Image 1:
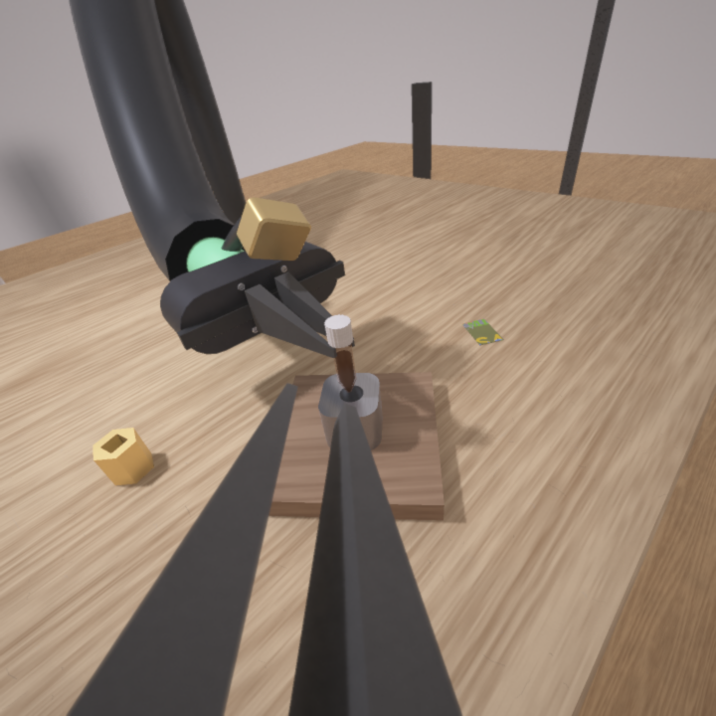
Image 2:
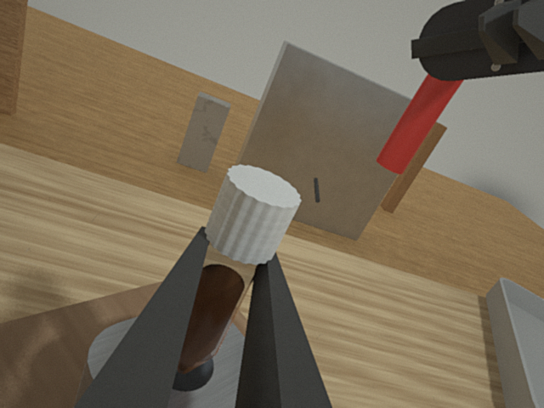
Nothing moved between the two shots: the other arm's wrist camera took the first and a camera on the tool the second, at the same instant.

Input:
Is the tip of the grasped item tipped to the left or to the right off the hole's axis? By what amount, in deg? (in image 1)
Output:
0.1° left

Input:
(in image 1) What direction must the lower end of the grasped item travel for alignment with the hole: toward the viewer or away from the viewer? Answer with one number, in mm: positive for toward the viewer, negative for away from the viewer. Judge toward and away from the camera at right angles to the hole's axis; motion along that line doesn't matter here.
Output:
2

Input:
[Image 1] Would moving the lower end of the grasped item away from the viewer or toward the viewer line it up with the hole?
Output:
toward
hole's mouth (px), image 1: [351, 393]
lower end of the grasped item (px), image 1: [349, 391]
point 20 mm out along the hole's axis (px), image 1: [347, 369]
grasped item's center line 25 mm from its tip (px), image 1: [344, 361]
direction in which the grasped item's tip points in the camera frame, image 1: [0.11, 0.78, 0.61]
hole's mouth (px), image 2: [184, 362]
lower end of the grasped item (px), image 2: [182, 368]
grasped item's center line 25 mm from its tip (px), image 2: [215, 294]
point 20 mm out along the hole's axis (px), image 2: [209, 305]
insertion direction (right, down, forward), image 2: [-0.39, 0.82, 0.42]
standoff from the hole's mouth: 0 mm
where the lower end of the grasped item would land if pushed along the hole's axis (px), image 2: [182, 369]
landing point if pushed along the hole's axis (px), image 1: [349, 391]
